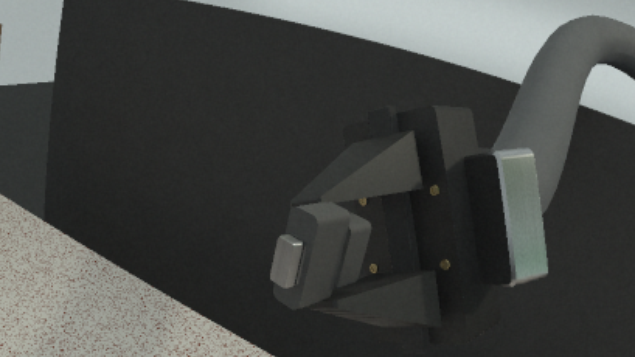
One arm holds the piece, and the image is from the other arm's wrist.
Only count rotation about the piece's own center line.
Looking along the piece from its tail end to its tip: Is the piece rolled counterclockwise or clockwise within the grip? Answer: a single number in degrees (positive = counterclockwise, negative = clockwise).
28
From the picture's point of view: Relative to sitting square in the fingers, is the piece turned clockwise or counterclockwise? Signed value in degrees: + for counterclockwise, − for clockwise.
-28
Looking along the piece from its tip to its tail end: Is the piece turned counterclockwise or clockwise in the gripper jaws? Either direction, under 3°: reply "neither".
Clockwise
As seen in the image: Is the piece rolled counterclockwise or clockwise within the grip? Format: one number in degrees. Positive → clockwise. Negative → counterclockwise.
28
